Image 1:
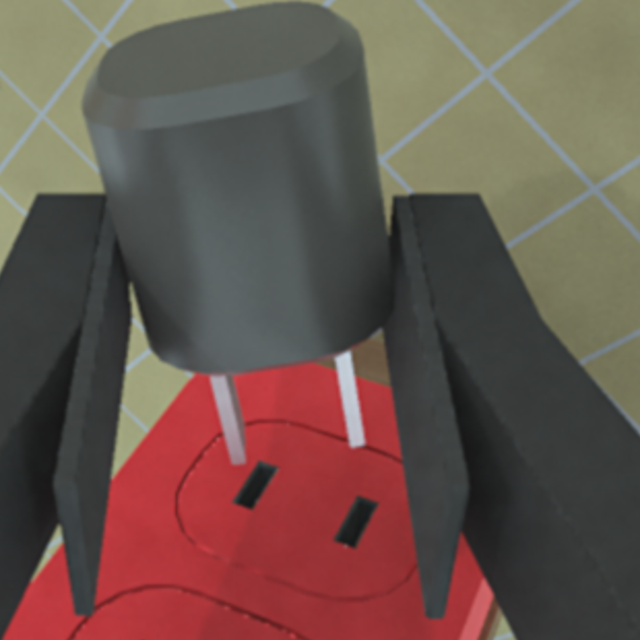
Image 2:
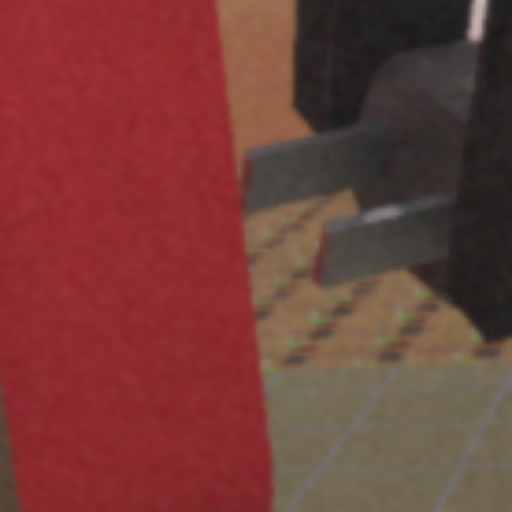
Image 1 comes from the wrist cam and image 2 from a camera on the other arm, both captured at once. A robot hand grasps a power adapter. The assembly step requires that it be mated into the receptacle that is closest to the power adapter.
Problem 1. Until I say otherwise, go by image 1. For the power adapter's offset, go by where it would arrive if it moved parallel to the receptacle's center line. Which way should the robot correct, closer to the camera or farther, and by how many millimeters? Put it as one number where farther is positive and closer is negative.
+1 mm

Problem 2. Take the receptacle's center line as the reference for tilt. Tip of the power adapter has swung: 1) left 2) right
2

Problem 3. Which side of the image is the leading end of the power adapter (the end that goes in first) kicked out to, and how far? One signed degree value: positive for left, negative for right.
-11°

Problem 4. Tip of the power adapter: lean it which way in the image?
Left

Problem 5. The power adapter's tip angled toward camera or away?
toward

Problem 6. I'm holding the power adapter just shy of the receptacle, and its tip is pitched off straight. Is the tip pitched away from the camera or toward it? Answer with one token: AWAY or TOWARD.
TOWARD

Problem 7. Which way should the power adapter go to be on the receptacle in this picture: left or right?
right

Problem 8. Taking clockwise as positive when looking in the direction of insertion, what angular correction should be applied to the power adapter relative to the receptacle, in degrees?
28°

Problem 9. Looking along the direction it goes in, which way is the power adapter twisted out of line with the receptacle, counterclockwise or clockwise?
It's twisted 28° counterclockwise out of line.
